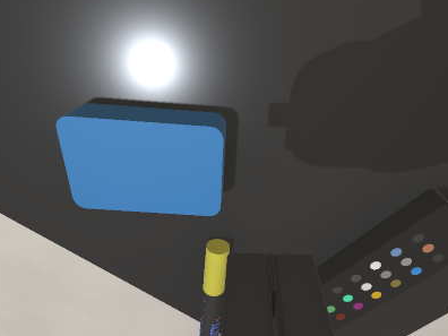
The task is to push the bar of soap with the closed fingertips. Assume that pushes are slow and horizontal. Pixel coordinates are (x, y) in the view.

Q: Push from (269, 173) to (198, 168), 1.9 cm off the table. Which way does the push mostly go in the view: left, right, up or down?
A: left

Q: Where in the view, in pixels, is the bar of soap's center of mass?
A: (150, 160)

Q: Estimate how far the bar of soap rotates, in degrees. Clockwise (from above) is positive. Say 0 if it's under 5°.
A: 0
